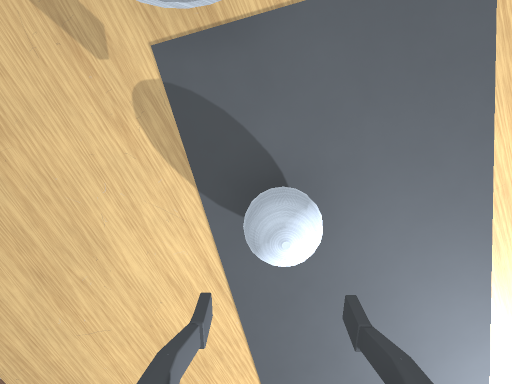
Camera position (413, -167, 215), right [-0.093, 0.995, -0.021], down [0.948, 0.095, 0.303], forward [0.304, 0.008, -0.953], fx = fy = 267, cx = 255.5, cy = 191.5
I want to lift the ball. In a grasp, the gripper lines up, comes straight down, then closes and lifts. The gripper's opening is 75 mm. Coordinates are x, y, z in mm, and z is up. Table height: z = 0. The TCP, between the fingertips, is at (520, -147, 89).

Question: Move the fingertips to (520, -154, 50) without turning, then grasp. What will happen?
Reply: It slips out as the fingers close.
